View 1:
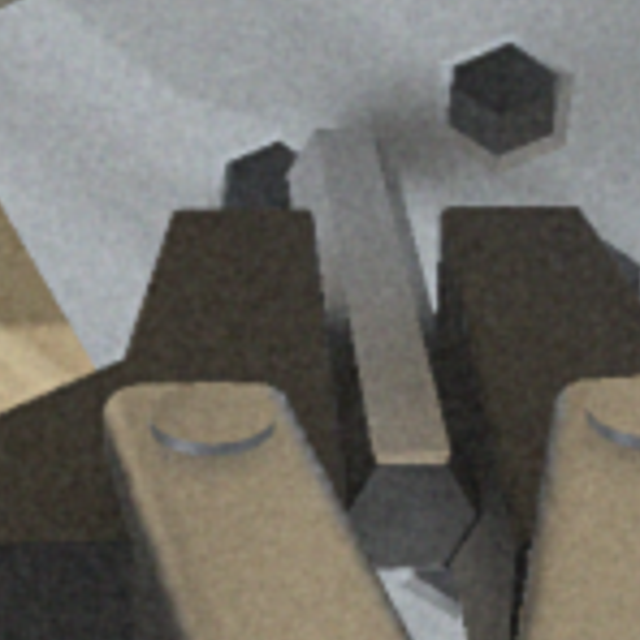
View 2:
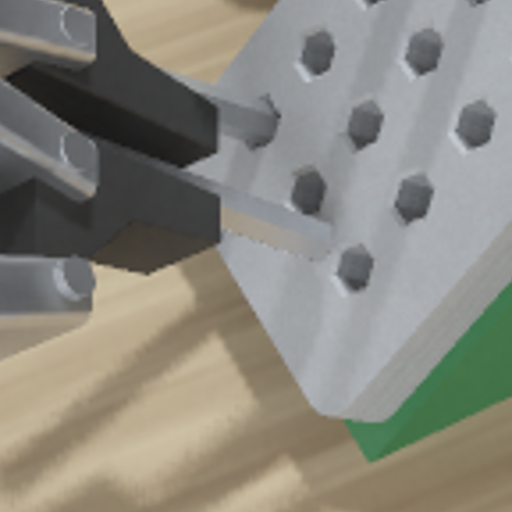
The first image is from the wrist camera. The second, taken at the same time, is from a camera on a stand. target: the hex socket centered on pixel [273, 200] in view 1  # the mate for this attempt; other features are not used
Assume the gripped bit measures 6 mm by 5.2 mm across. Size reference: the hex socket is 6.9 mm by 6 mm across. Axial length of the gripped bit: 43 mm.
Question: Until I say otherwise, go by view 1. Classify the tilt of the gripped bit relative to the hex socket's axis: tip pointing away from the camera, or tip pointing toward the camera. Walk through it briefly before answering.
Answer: Tip at [342, 170]
30 mm back along its center line: [385, 387]
If it were straight, that would be at [296, 424]
The difference has a component of 51.3 px toward the camera
At about 19.88 px/mm, that's 51.3 / 19.88 = 2.6 mm
Its tail end leans asin(2.6 / 30) = 5° that way, so its tip points away from the camera
Final answer: away
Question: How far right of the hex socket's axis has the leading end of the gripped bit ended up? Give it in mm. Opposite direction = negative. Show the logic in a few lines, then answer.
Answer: Tip at [342, 170], hex socket at [273, 200]
Gap along the axis ≈ 2.0 mm
Pushed straight in, it lands at [344, 157]
Its miss has a component of 60.3 px right
Scale that way ≈ 17.79 px/mm
Offset = 60.3 / 17.79 = 3.4 mm
Final answer: 3.4
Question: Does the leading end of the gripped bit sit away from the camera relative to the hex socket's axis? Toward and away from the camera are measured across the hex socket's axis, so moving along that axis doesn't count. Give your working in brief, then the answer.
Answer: View 1: tip at [342, 170], hex socket at [273, 200]
View 2: tip at [321, 243], hex socket at [351, 267]
Let g be the gap along the axis, d the offset away from view 1's camera, and s the offset to the right in view 1
s ≈ 3.4 mm
In view 1 it looks -2.5 mm out along the axis: 0.4 g + 0.92 d - 0.03 s = -2.5
In view 2 it looks 4.5 mm out along the axis: 0.7 g - 0.68 d + 0.22 s = 4.5
Solving: g = 2.0 mm, d = -3.5 mm
Final answer: no
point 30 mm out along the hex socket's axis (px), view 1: [213, 454]
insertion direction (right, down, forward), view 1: [0.09, -0.45, 0.89]
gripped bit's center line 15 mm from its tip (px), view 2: [232, 210]
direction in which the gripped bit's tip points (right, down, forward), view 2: [0.62, 0.19, 0.76]
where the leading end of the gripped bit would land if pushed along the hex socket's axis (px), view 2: [332, 245]
